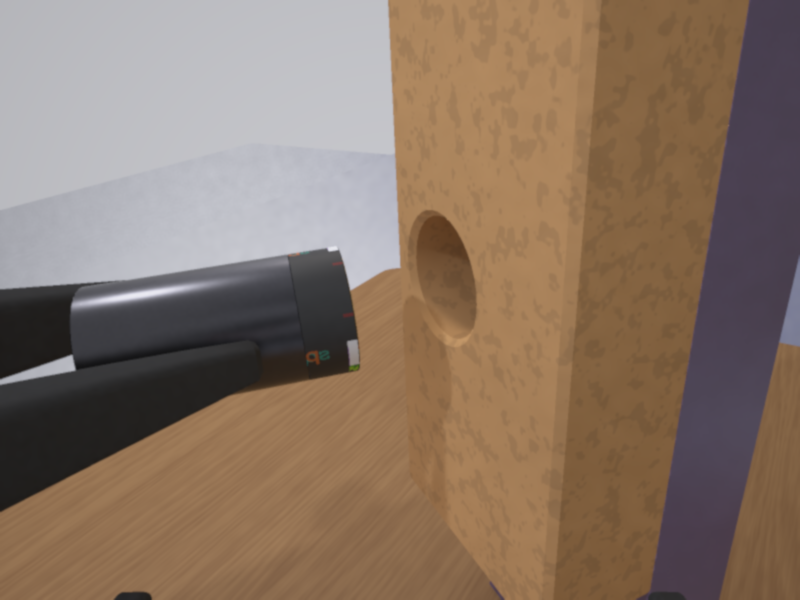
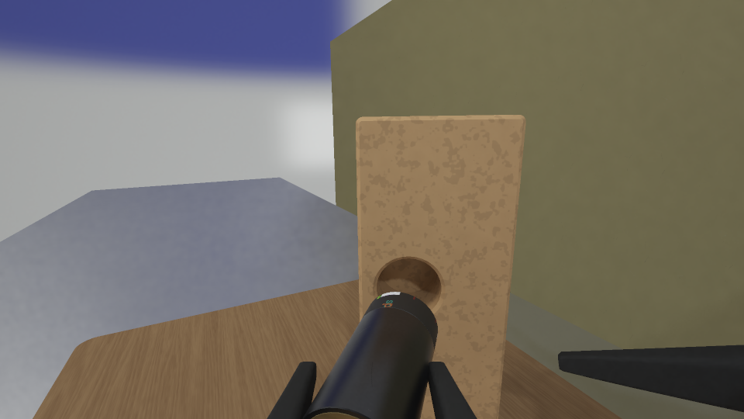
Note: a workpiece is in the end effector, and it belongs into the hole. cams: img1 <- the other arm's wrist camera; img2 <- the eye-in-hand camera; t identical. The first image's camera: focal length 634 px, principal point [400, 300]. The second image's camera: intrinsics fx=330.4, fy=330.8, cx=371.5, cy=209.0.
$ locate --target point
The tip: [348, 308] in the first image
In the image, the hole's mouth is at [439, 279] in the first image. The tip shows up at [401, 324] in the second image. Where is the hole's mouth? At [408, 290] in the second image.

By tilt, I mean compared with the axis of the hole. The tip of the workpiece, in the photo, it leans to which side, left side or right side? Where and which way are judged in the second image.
right
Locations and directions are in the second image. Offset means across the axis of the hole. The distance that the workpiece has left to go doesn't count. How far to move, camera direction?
3 mm toward the camera.
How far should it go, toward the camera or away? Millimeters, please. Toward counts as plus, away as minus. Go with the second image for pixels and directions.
+3 mm
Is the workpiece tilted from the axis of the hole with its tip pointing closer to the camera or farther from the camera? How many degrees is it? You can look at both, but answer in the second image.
2° closer
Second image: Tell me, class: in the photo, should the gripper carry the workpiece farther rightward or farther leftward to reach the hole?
It should carry it farther rightward.
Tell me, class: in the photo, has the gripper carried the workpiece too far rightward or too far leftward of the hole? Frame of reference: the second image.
It has carried it too far leftward.
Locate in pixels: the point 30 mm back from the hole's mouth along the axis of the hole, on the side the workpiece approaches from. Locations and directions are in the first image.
[304, 310]
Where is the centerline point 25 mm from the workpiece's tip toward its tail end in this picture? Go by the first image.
[225, 330]
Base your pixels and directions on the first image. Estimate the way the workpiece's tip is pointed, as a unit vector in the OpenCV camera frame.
[0.97, -0.17, 0.17]
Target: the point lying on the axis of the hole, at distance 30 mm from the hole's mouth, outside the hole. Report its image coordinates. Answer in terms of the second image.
[410, 333]
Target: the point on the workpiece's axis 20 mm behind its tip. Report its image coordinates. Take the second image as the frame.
[386, 363]
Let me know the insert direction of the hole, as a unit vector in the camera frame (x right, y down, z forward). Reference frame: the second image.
[0.09, -0.23, 0.97]
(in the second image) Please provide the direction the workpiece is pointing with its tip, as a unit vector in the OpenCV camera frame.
[0.31, -0.26, 0.91]
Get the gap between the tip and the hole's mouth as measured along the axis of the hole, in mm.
20
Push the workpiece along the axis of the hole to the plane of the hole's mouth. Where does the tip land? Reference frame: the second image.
[401, 297]
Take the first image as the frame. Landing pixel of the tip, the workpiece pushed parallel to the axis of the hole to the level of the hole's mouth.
[432, 288]
